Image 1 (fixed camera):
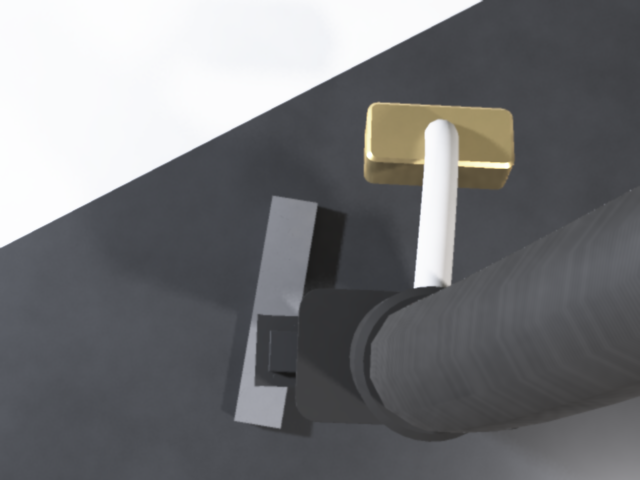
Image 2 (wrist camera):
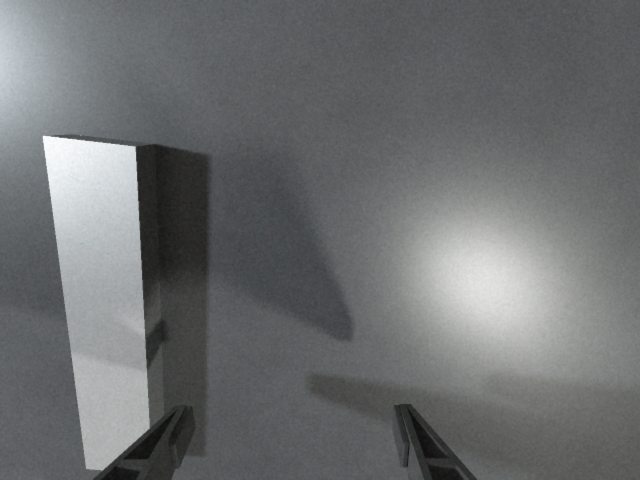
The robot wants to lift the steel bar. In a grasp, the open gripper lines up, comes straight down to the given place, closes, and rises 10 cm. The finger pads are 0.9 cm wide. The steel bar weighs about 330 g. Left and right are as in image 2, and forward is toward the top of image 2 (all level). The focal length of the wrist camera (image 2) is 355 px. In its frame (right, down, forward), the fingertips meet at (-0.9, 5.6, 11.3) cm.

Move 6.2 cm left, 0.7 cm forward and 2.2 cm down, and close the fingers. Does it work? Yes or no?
Yes
